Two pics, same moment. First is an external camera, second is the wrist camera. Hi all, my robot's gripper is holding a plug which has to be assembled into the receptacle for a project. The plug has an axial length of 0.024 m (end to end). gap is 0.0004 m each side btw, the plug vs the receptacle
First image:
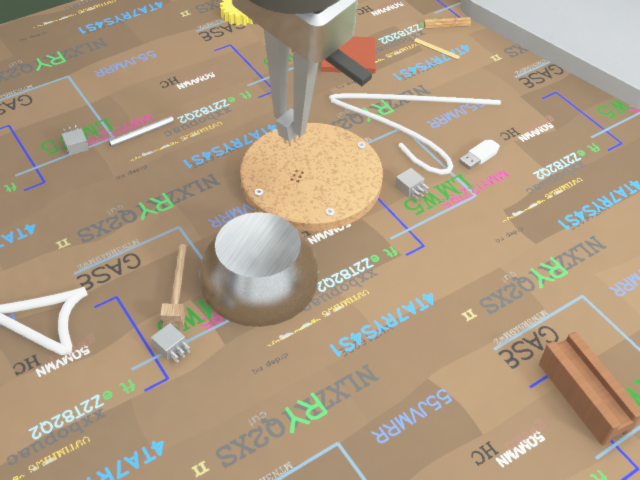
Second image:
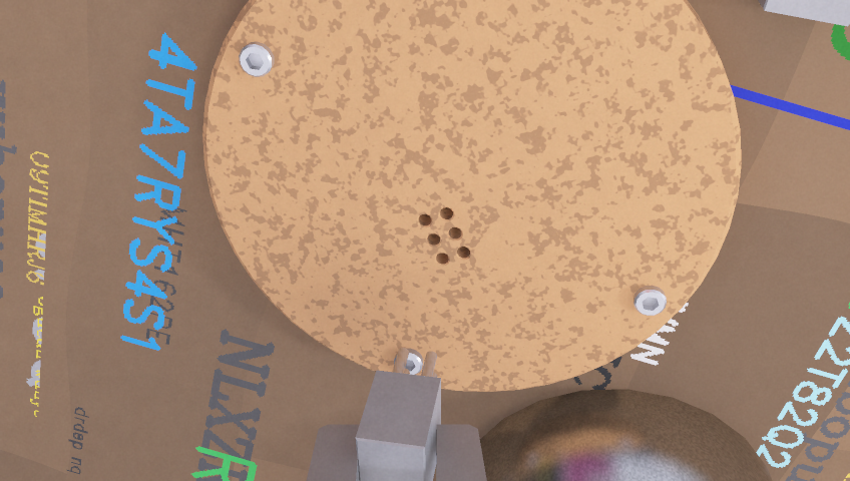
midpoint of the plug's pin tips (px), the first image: (292, 139)
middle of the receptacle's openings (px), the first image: (296, 175)
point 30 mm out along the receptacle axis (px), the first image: (297, 147)
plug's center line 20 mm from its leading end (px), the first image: (289, 120)
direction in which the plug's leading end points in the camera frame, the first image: [0.09, 0.60, 0.79]
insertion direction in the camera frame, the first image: [-0.03, 0.65, 0.76]
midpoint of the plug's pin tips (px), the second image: (418, 373)
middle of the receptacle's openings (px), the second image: (444, 236)
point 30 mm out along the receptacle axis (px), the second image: (425, 314)
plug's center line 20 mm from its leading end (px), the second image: (396, 459)
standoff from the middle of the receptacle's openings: 41.5 mm
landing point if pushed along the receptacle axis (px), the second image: (444, 257)
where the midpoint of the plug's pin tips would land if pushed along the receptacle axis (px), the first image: (292, 179)
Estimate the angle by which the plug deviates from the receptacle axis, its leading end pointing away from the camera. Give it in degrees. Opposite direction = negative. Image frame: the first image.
4
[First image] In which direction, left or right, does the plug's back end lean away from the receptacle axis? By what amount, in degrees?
left, 7°
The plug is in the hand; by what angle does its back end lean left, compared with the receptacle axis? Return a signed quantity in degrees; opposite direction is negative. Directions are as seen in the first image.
7
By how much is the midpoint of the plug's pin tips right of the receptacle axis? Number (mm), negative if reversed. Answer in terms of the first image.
-3.4
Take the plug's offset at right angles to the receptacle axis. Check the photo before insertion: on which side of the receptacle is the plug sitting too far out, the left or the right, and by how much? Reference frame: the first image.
The left, 3.4 mm
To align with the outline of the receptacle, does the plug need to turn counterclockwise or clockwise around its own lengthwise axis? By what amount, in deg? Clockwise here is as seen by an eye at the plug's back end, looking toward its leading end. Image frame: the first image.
counterclockwise, 23°
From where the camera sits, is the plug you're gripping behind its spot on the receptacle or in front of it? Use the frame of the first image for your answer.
In front
